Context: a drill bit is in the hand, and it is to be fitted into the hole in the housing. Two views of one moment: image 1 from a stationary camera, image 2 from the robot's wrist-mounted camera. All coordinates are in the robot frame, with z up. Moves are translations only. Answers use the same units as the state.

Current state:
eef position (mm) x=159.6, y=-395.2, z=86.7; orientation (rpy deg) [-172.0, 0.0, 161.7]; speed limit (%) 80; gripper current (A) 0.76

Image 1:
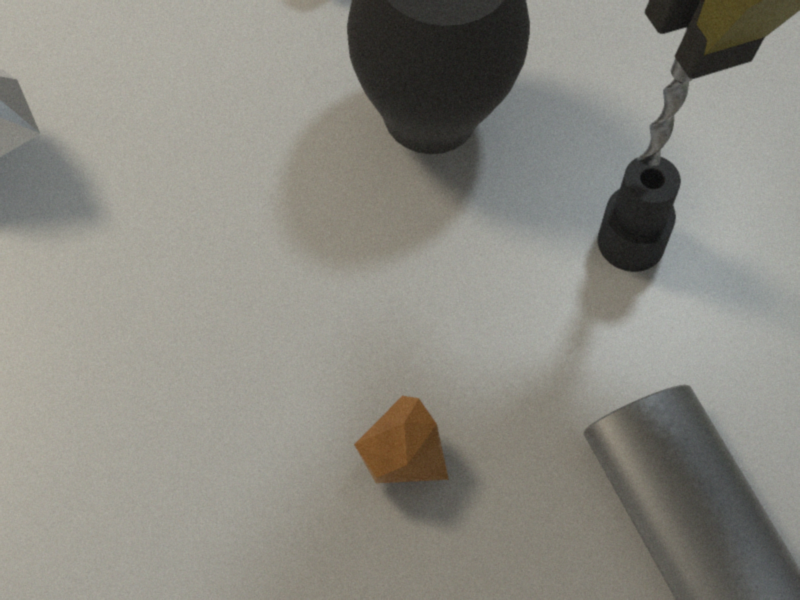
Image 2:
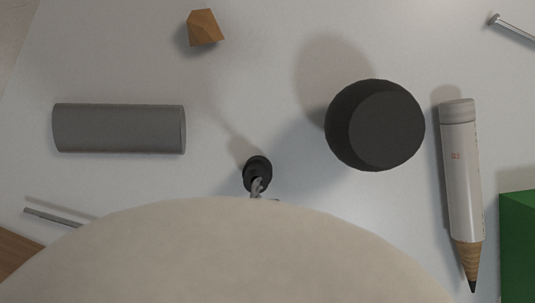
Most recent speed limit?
80%
